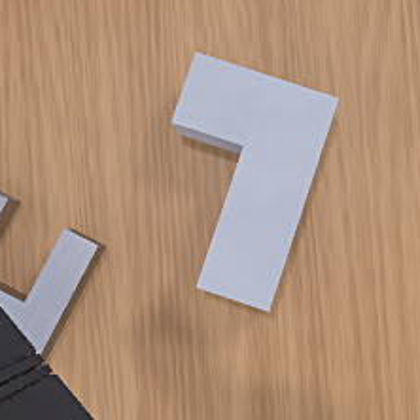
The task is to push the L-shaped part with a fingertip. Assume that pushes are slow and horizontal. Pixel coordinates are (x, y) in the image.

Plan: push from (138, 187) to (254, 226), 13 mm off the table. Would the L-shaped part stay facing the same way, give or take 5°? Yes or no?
No
